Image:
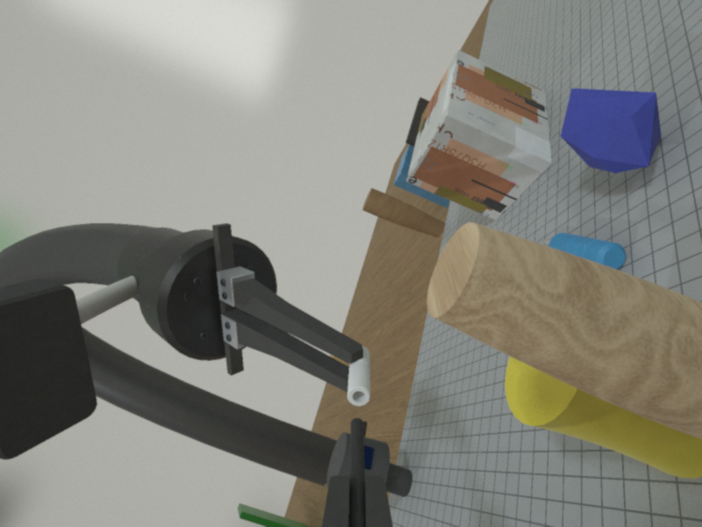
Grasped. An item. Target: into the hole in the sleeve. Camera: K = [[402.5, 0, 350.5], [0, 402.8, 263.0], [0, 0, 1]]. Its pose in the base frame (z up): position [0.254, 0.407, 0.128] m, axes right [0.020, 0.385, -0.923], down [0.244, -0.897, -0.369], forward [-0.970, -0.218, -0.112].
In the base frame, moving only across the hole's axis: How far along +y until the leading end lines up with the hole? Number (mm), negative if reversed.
3.5
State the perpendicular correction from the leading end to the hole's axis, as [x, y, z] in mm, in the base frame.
[0.1, 3.5, 1.0]
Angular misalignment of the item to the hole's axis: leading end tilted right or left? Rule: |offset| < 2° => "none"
none
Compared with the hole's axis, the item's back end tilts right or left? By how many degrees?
1° right
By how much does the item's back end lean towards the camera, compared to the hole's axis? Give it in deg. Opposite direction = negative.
-1
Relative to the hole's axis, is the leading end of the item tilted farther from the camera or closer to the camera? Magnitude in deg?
1° closer
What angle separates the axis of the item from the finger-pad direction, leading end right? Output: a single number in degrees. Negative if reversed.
0
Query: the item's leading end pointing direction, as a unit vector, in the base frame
[-1.00, 0.06, -0.01]
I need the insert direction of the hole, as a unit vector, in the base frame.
[-1.00, 0.05, -0.04]
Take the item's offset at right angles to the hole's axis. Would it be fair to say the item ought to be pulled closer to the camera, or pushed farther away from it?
pulled
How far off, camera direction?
3.6 mm too far from the camera.
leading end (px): [357, 423]
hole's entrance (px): [358, 396]
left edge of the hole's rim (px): [352, 396]
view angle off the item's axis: 39°
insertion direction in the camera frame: [0.04, -0.28, 0.96]
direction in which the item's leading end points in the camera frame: [0.01, -0.29, 0.96]
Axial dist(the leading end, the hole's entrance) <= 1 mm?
no
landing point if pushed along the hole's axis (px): [357, 405]
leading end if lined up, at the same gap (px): [358, 414]
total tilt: 2°
